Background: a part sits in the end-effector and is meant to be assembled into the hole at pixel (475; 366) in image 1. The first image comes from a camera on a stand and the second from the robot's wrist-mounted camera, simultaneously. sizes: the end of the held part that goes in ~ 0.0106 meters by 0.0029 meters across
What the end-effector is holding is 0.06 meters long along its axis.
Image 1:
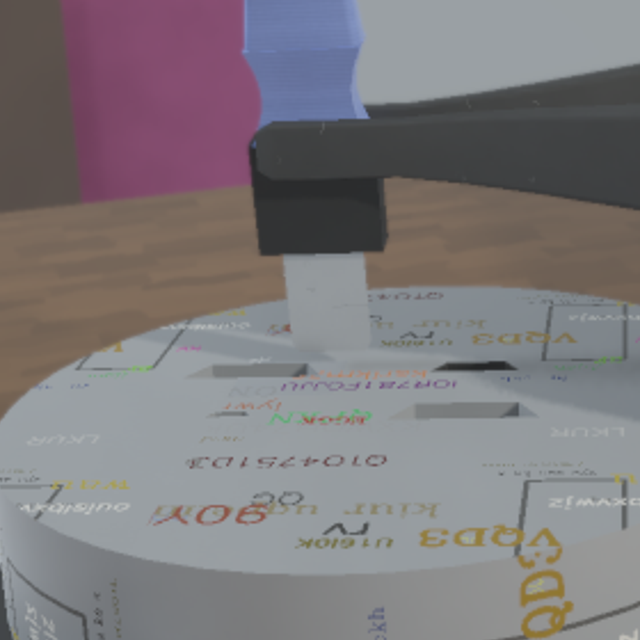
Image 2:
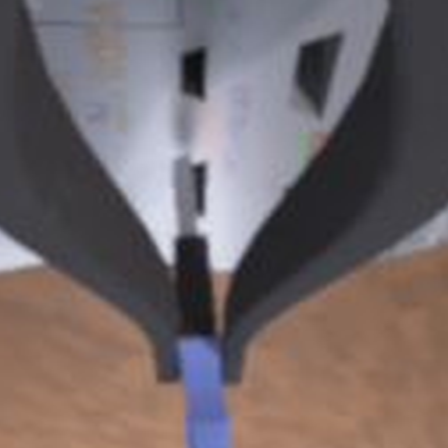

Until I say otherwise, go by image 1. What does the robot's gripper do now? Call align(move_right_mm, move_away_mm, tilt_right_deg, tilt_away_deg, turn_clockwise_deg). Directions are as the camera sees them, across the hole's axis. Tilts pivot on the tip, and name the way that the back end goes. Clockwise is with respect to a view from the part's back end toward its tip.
align(18.6, -4.2, 1, 7, 1)
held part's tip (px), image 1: (334,347)
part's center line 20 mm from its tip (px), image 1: (320,208)
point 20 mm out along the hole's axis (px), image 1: (467,220)
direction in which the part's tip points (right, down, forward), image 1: [0.07, 0.94, 0.33]
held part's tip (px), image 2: (181,170)
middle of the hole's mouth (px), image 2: (193,74)
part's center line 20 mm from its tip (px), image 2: (193,294)
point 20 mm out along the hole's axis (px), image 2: (189,216)
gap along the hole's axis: 2.6 mm
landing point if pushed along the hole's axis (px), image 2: (181,154)
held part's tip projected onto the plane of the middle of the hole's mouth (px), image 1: (335,365)
